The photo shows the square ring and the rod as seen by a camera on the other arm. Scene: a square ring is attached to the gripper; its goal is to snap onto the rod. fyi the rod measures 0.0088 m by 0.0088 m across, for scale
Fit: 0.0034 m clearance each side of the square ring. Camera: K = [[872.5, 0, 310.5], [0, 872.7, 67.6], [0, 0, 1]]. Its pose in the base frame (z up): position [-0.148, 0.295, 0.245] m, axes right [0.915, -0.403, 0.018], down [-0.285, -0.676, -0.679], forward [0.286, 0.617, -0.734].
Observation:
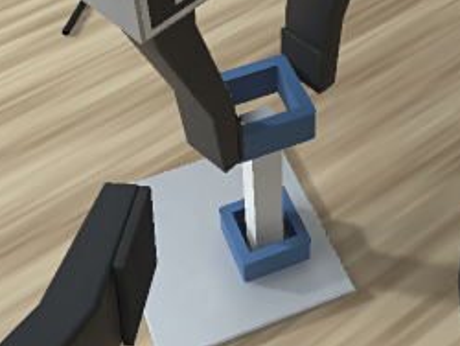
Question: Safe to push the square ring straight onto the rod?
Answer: Yes. It's lined up and straight, so push it straight on.
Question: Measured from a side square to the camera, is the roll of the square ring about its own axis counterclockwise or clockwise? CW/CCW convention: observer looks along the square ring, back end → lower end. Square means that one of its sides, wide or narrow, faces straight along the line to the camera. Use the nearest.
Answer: counterclockwise
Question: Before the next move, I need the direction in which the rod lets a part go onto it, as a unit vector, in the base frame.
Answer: [0.00, 0.00, -1.00]
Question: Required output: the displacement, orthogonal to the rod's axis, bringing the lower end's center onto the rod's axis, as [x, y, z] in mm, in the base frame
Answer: [-0.1, 0.6, 0.0]
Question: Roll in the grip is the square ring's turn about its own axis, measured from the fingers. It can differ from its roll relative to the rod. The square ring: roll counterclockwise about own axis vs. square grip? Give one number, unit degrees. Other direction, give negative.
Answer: -24.2
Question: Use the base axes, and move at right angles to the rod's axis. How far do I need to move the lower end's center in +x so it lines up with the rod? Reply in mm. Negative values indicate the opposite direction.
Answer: 0
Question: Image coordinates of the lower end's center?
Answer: [261, 121]
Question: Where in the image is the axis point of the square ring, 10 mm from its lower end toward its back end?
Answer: [260, 96]
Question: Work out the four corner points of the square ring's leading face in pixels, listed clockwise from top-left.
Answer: [207, 104], [284, 80], [316, 138], [236, 165]
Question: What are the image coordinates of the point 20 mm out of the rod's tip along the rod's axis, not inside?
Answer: [258, 70]
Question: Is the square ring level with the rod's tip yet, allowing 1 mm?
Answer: yes
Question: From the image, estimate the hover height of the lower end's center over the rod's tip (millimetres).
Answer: 1 mm
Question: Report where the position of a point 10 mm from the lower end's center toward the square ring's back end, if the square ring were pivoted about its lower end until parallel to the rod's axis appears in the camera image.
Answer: [260, 96]
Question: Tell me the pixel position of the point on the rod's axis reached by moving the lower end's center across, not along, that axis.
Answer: [260, 119]
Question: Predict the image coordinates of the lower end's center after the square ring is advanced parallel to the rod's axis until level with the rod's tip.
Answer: [261, 122]
